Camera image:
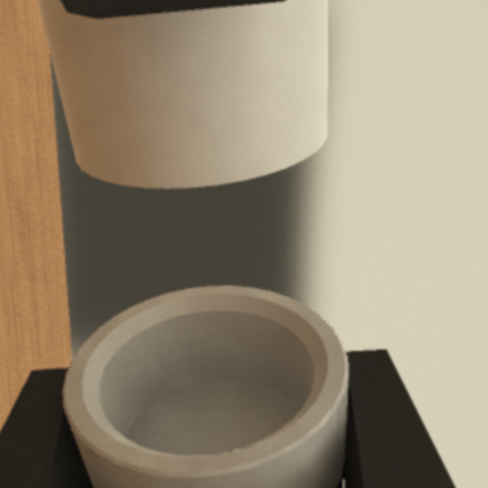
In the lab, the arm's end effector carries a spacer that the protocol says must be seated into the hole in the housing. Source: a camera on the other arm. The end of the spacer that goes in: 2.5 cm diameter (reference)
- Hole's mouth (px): (204, 363)
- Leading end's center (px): (201, 139)
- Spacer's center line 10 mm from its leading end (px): (188, 26)
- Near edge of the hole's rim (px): (213, 443)
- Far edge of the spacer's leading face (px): (194, 105)
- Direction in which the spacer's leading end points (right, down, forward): [0.08, 0.78, 0.62]
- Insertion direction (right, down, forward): [0.08, 0.74, 0.66]
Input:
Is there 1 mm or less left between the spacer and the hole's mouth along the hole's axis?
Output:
No
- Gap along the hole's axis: 29.4 mm
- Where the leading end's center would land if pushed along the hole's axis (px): (229, 362)
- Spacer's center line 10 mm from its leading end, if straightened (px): (187, 27)
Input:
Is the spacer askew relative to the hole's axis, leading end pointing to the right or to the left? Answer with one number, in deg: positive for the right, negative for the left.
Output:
-1
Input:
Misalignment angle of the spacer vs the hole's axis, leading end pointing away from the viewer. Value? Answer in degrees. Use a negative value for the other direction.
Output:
-3
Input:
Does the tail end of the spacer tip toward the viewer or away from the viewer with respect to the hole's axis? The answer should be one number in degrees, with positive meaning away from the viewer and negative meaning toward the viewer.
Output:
3
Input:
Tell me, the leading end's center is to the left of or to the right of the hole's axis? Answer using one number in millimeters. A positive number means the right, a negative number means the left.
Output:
3.2
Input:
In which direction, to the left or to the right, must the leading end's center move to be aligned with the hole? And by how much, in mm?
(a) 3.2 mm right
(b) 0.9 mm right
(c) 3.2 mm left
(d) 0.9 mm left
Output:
c
